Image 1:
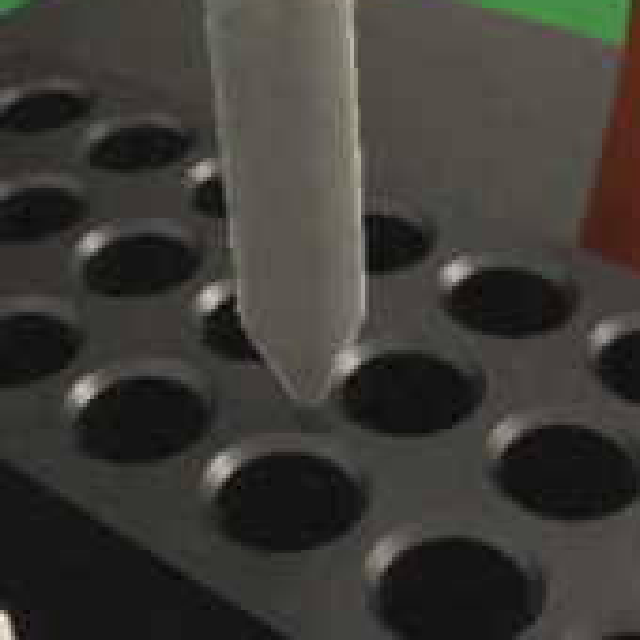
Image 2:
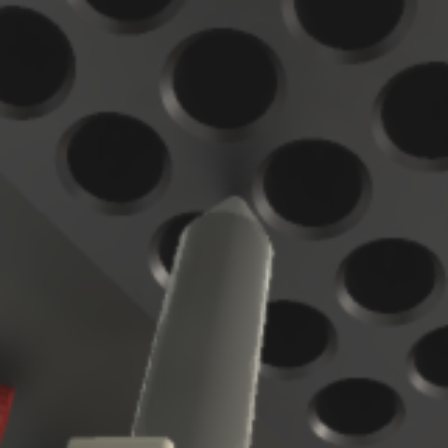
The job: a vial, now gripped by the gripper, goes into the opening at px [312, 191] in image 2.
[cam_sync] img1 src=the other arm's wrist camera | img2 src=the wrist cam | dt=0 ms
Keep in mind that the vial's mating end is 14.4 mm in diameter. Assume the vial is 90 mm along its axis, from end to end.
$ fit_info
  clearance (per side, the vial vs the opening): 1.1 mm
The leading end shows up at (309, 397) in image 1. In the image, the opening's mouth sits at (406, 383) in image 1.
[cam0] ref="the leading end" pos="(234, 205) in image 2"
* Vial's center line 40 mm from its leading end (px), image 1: (286, 105)
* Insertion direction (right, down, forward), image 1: [0.04, 0.74, 0.67]
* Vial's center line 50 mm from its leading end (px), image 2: (193, 427)
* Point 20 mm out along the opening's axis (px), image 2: (310, 262)
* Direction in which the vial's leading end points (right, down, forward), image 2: [-0.02, -0.67, 0.74]
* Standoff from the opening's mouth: 2.1 mm
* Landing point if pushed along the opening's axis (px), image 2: (235, 198)
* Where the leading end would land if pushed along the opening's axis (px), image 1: (310, 410)
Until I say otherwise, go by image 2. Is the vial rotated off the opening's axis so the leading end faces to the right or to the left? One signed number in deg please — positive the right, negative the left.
1
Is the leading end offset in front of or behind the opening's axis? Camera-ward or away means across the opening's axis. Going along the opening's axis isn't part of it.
Behind
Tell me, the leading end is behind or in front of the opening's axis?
Behind
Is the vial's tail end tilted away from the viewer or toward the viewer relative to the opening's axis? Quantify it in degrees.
0 degrees
